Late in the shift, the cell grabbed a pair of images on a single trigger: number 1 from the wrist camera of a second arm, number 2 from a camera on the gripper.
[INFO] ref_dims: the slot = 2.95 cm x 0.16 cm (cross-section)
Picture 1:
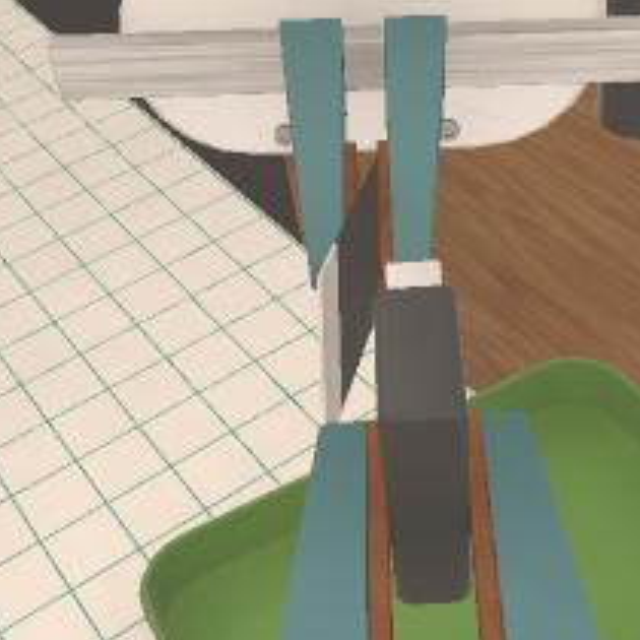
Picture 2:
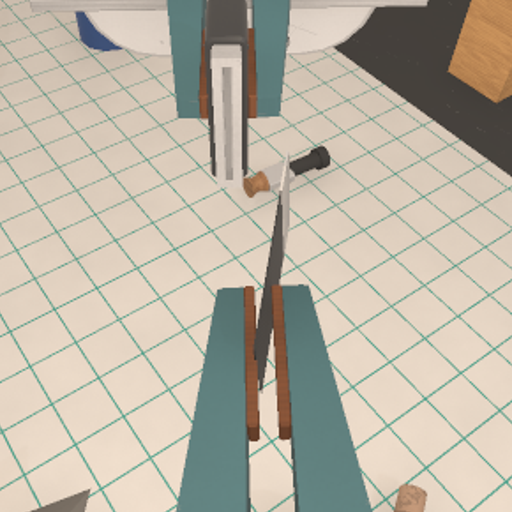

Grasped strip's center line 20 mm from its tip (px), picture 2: [275, 268]
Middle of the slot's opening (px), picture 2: [228, 129]

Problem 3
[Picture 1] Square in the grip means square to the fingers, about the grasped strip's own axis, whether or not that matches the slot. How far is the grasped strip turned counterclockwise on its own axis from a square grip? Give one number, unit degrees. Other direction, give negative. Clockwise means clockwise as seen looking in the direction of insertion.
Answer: 1.5

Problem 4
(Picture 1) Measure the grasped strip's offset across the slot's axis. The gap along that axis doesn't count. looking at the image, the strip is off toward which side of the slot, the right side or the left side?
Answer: the left side

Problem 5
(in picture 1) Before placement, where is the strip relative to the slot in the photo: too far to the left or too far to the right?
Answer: It's too far to the left.
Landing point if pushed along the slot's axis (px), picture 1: [322, 421]

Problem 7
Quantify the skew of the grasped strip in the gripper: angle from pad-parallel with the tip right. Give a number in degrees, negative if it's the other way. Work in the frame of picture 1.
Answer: -11.1
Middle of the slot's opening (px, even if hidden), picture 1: [419, 365]

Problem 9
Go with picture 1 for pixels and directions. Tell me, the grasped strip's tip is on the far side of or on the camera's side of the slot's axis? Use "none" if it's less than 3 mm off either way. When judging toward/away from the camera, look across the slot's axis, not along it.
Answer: Far side

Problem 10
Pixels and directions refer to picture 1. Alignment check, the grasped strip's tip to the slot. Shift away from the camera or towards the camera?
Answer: Towards

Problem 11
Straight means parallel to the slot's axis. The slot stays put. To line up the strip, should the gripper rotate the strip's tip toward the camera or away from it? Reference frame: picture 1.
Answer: Rotate the tip 14.8° away from the camera.

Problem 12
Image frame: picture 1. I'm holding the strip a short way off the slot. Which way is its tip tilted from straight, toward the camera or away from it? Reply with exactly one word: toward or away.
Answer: toward

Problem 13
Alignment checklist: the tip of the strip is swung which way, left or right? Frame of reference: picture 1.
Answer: left
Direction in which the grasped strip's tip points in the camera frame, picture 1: [-0.18, 0.60, -0.78]
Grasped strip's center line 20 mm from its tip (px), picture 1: [351, 300]
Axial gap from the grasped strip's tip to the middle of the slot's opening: 9.4 mm
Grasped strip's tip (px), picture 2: [288, 189]
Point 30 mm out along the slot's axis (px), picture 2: [227, 223]
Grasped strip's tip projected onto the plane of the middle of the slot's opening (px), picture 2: [285, 163]

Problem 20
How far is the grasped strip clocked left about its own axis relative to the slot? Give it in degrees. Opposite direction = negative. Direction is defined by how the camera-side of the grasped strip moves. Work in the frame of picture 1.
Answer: -2.8

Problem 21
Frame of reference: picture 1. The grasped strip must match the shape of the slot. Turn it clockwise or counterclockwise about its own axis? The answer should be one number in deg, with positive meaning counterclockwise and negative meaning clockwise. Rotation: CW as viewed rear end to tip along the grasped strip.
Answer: -2.8
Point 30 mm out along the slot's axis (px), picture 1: [409, 211]
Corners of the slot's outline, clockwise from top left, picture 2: [222, 68], [230, 68], [232, 180], [226, 180]
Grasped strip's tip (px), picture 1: [322, 369]
